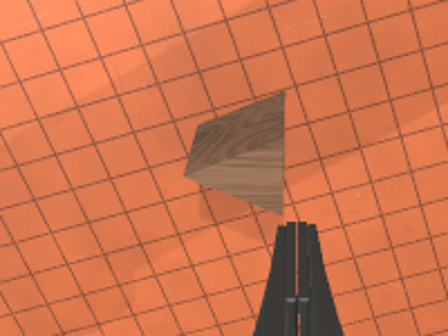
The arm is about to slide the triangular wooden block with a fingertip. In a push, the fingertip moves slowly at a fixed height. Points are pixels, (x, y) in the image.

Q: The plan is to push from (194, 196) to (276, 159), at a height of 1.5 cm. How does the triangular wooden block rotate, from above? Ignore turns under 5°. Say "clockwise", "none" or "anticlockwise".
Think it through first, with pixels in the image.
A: In the image, it goes mostly right.
The center of mass is at (253, 149). Projected to the push's height, it's at (253, 143).
The push's line passes below the center of mass.
Pushing right, below the center of mass, turns it counterclockwise.
Answer: anticlockwise
